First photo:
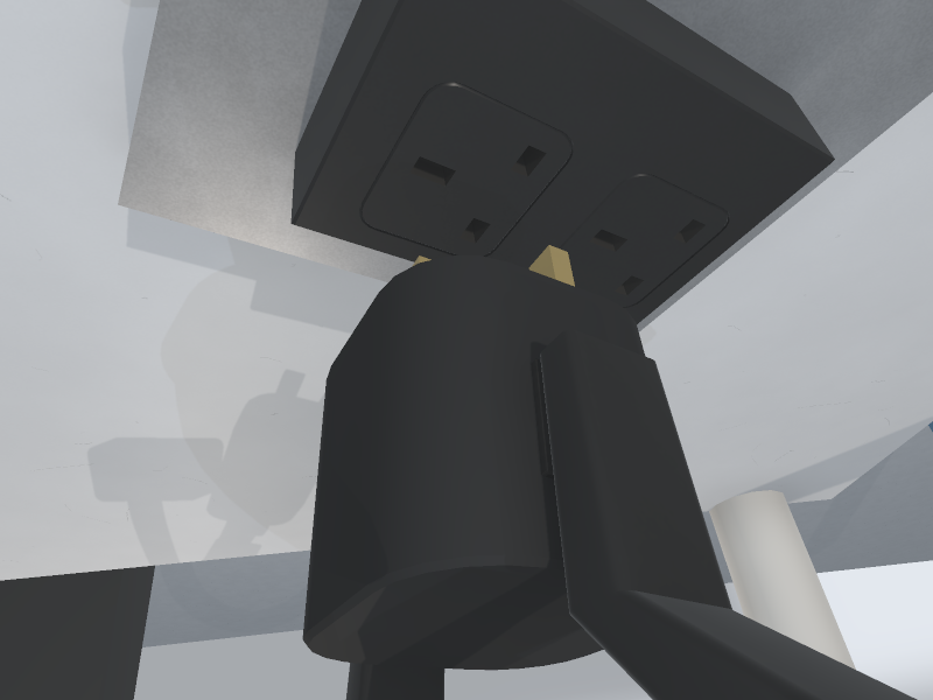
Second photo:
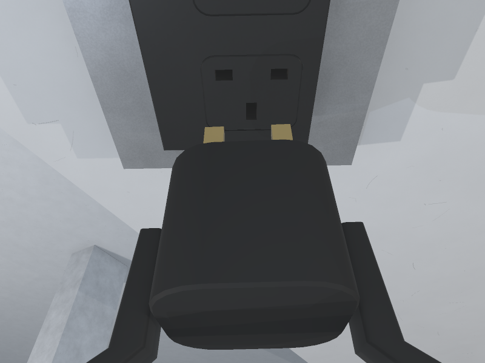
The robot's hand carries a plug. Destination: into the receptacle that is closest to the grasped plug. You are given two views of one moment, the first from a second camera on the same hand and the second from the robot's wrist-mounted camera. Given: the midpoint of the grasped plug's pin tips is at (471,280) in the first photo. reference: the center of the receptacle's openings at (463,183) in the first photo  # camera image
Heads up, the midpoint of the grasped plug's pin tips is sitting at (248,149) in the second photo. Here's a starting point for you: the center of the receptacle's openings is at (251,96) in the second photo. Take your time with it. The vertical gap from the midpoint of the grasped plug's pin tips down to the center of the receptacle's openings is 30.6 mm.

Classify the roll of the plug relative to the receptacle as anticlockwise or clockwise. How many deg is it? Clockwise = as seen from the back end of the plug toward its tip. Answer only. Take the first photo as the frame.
Anticlockwise, 1°

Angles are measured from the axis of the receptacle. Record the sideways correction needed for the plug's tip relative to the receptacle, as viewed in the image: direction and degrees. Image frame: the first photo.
Left, 3°

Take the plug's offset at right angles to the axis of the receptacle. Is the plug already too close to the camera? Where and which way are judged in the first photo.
Yes

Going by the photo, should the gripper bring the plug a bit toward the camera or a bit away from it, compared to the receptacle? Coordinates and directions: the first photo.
A bit away from the camera, 3.8 mm.

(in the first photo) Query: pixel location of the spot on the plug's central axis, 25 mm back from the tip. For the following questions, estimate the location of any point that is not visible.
(480,395)

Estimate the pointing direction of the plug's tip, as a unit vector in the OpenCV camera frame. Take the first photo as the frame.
[-0.06, -0.80, 0.60]

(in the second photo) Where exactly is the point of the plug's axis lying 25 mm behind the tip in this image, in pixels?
(250,205)

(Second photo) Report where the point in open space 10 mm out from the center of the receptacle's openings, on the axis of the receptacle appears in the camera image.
(252,109)

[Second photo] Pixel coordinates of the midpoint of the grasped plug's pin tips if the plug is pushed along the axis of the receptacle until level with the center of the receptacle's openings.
(246,103)

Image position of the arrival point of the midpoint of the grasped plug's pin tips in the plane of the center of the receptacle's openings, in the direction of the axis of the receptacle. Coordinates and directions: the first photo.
(453,171)

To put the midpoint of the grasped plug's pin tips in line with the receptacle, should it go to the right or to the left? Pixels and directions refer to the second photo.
Right

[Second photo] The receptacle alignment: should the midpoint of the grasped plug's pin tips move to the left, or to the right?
Right
